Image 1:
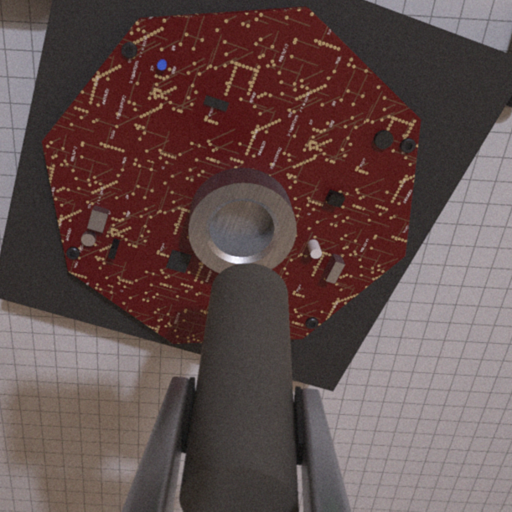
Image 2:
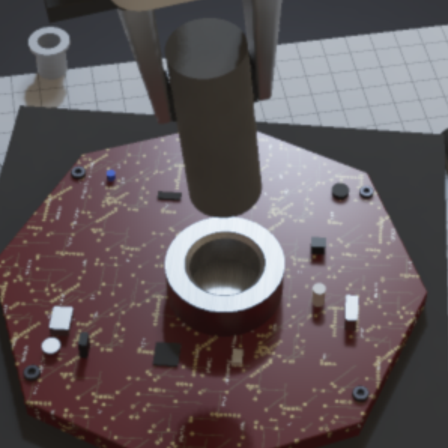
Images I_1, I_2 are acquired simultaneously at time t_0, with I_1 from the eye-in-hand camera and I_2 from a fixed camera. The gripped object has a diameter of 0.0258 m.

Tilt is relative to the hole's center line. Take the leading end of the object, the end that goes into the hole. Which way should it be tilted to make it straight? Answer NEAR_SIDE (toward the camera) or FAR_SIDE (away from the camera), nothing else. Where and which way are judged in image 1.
FAR_SIDE
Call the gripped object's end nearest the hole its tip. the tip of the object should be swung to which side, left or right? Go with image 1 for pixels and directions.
left
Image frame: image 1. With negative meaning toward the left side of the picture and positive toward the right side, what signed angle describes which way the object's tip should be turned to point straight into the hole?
-6°
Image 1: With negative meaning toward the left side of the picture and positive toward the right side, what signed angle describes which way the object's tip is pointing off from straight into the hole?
+6°
